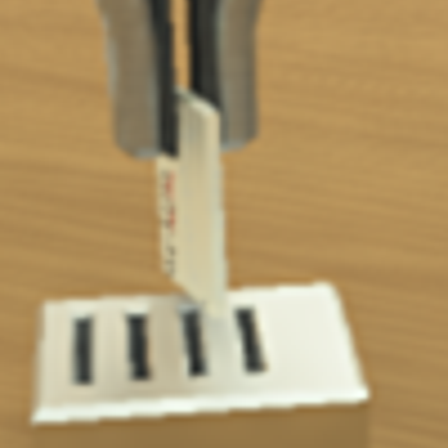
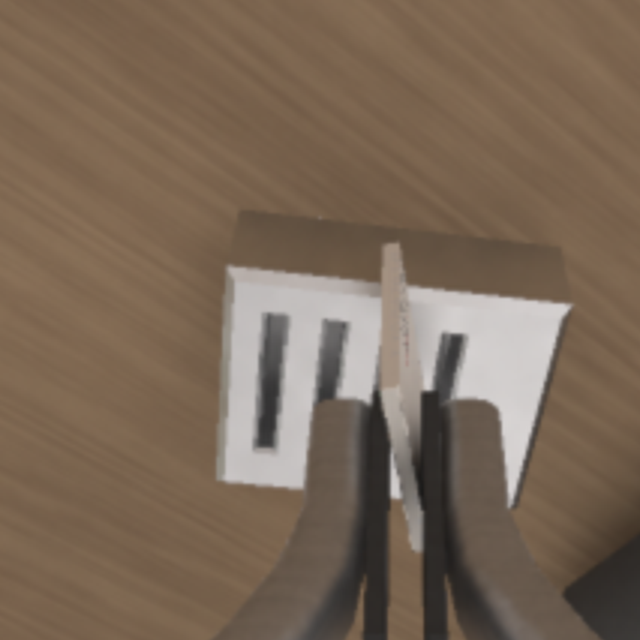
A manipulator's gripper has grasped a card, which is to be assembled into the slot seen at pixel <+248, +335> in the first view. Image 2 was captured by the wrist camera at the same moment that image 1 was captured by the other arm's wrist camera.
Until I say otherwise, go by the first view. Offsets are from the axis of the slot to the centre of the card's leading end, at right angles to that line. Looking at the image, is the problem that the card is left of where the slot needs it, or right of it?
It's left of it.
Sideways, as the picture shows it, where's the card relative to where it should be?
Too far left
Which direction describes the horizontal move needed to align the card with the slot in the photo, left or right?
Right
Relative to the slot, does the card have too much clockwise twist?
No.
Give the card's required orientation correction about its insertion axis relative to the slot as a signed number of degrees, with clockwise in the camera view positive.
16°
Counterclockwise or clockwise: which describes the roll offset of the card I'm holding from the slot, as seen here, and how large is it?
Counterclockwise, 16°.
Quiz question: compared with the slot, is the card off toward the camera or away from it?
Away from it
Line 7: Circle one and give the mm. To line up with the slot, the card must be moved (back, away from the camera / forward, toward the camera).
Forward, toward the camera, 14.5 mm
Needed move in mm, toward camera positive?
14.5 mm
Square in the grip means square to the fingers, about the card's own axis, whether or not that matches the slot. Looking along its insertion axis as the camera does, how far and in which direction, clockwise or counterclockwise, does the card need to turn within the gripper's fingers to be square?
It needs to turn 9° clockwise in the fingers.
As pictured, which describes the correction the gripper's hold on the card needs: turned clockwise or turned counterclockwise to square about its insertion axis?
It needs to be turned clockwise.
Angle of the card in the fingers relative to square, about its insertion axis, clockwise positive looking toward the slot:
-9°
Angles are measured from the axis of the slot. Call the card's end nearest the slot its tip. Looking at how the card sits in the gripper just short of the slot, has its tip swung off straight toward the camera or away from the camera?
Its tip has swung 3° toward the camera.
